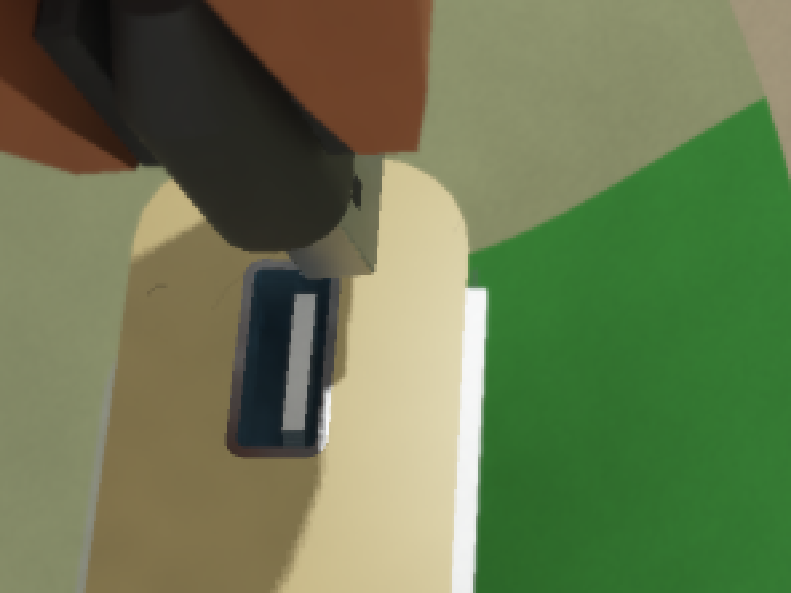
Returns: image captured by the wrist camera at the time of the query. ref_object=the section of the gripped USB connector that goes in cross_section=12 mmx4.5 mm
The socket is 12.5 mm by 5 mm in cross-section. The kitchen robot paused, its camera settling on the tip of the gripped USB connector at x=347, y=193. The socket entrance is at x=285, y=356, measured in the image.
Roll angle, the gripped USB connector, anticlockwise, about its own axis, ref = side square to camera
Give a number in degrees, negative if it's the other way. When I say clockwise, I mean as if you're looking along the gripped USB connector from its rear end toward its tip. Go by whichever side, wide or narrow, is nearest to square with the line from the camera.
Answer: -32

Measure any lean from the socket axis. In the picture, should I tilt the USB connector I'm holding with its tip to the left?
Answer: Yes

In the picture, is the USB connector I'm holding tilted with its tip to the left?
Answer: No

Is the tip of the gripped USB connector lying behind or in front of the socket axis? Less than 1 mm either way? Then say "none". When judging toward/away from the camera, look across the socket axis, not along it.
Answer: behind

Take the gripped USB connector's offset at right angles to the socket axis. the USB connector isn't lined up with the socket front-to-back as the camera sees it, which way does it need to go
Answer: forward, toward the camera

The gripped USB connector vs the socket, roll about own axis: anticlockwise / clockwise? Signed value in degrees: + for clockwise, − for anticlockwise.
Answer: 0

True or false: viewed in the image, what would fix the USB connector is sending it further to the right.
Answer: False

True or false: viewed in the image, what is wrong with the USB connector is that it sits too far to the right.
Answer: True

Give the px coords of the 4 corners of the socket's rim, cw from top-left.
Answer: x=254, y=268, x=331, y=270, x=316, y=447, x=235, y=447

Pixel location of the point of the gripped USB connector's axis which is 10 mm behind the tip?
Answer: x=303, y=125

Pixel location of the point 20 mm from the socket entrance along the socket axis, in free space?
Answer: x=277, y=241

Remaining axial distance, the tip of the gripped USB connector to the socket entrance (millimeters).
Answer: 9.7 mm

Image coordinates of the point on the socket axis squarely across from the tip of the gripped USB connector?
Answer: x=281, y=304

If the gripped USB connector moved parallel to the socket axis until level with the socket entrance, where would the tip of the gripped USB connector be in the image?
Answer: x=347, y=249
